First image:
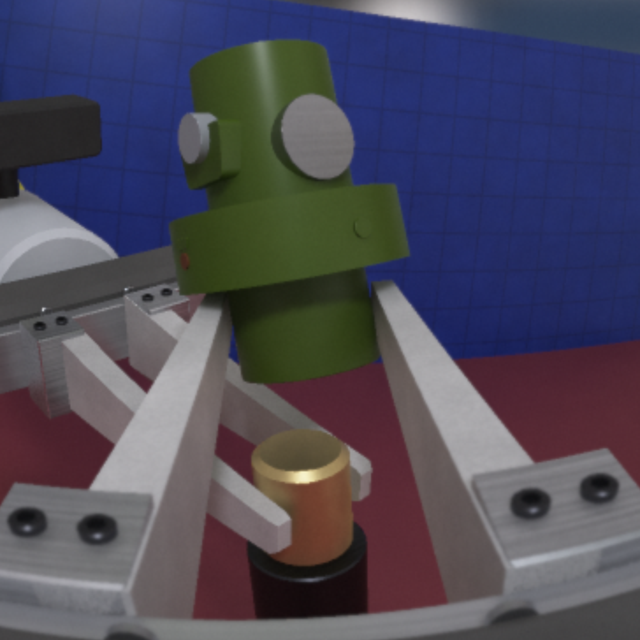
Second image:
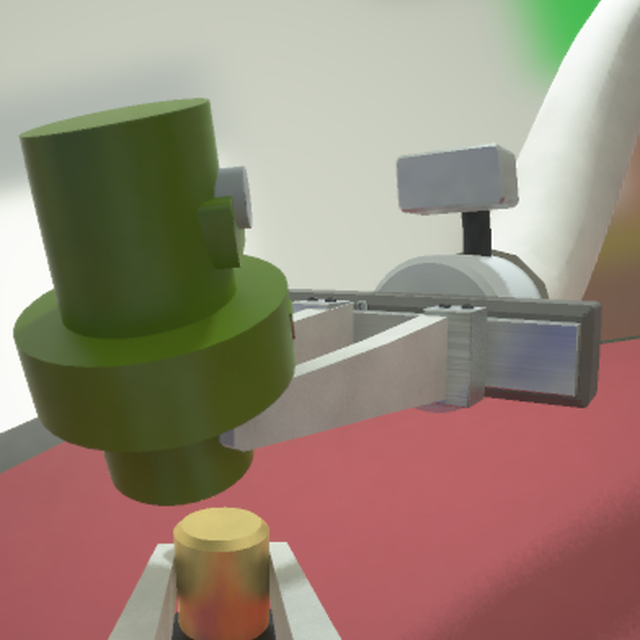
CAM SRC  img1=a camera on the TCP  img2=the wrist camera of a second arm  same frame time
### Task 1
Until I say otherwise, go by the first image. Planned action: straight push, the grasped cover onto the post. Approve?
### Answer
Not yet. Tilt the grasped cover's tail end 7° to the right and 17° toward the viewer, pivoting on its leading end. Move the grasped cover 4.1 mm to the left and 8.8 mm toward the viewer. Then guide it straight on.

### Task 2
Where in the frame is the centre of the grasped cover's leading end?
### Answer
[311, 367]

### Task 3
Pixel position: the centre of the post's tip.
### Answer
[300, 449]

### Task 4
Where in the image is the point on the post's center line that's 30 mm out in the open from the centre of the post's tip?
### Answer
[293, 343]

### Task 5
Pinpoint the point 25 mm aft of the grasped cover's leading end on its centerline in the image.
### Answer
[294, 271]

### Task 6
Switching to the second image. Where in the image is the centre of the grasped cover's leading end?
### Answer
[181, 458]

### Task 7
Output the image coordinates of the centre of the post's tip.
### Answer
[221, 523]

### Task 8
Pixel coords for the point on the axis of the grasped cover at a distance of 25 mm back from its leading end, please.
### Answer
[162, 367]

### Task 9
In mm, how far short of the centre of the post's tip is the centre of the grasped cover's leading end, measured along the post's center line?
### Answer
18.9 mm

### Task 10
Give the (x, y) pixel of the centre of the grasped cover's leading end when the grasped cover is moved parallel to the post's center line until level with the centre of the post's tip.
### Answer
[184, 530]

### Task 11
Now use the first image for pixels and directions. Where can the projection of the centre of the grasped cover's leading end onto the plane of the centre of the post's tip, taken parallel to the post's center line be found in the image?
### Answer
[315, 430]
